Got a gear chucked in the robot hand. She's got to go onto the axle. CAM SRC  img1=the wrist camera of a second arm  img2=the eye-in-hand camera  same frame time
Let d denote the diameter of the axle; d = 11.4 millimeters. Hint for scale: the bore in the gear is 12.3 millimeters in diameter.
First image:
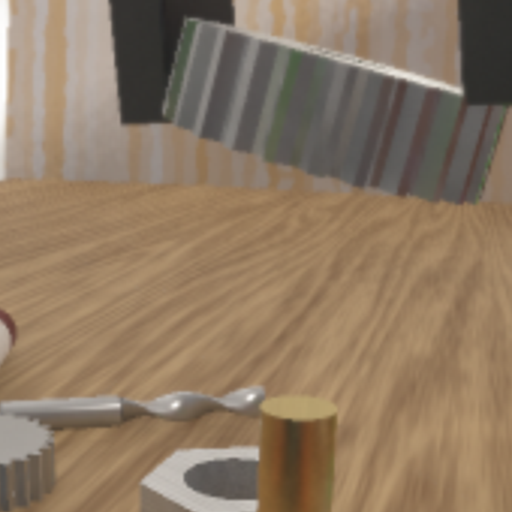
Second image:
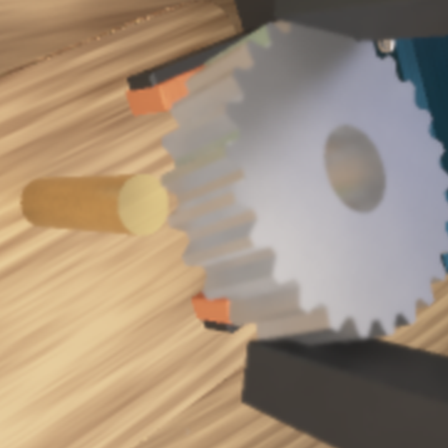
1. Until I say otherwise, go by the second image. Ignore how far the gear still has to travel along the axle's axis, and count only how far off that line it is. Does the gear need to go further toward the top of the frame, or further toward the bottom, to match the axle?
Further toward the bottom
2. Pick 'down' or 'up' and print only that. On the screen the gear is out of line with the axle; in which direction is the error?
up
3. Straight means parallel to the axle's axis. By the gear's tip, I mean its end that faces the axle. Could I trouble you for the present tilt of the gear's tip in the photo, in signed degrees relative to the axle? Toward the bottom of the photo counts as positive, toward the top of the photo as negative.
+13.8°
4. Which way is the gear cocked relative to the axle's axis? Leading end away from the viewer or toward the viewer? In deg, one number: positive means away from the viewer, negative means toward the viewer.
1.3
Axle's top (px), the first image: (299, 407)
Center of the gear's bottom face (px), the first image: (322, 152)
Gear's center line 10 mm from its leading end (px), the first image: (341, 82)
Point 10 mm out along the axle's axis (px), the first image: (302, 340)
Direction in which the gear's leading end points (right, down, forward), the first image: [-0.25, 0.92, 0.29]
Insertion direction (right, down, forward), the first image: [-0.03, 0.98, 0.20]
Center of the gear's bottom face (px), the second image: (288, 193)
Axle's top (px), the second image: (143, 204)
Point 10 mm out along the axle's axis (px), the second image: (176, 205)
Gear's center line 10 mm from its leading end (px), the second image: (337, 175)
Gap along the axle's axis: 37.0 mm
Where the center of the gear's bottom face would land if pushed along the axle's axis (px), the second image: (143, 194)
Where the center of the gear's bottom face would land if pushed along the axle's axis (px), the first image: (311, 409)
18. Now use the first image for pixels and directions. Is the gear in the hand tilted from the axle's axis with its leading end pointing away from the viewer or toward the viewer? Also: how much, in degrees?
Away, 5.0 deg
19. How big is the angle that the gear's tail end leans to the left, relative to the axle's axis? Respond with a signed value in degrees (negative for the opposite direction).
-13.0
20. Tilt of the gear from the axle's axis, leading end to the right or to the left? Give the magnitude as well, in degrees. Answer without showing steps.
Left, 13.0 deg
